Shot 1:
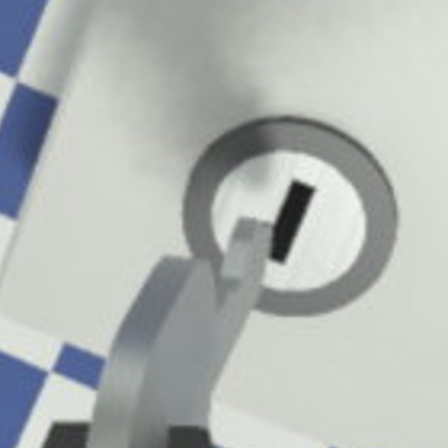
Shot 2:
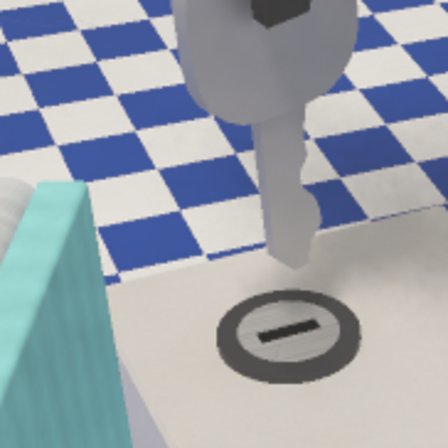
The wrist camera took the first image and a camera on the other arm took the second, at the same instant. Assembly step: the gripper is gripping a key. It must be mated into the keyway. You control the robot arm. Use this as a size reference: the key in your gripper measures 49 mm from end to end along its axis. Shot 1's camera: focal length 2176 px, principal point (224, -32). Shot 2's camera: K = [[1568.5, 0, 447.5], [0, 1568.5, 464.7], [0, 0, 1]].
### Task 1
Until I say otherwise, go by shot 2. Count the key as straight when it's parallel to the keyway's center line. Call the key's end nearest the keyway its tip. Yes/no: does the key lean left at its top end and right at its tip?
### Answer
yes
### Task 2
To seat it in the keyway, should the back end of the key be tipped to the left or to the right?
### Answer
right
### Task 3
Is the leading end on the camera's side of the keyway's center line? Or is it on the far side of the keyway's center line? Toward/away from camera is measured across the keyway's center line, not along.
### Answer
far side
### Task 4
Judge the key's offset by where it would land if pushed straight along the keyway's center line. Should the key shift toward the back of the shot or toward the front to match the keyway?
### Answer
Toward the front
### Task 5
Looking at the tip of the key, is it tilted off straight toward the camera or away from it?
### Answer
Toward
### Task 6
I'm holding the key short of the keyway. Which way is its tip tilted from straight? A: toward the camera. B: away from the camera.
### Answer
A
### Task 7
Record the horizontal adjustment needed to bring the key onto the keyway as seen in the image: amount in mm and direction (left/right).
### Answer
2 mm left
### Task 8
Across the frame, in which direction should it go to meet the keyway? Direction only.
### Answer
left
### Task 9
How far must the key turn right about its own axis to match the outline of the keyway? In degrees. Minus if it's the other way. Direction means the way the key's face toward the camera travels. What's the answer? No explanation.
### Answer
-17
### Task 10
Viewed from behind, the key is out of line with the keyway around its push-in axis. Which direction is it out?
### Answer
Counterclockwise
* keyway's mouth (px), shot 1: (288, 222)
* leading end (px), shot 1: (261, 232)
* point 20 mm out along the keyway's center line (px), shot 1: (259, 329)
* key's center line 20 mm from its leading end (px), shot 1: (204, 343)
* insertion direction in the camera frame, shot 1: [0.15, -0.35, 0.93]
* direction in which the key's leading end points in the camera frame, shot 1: [0.24, -0.33, 0.91]
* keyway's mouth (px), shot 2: (288, 331)
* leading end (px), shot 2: (297, 264)
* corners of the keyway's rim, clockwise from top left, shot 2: (255, 334), (315, 318), (321, 328), (262, 343)
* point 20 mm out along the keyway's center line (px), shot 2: (281, 207)
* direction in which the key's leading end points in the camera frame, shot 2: [0.04, 0.79, 0.61]
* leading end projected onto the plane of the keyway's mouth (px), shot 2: (300, 317)
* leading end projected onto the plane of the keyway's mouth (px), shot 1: (274, 188)
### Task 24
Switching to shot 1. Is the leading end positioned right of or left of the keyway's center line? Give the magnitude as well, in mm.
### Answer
2 mm left
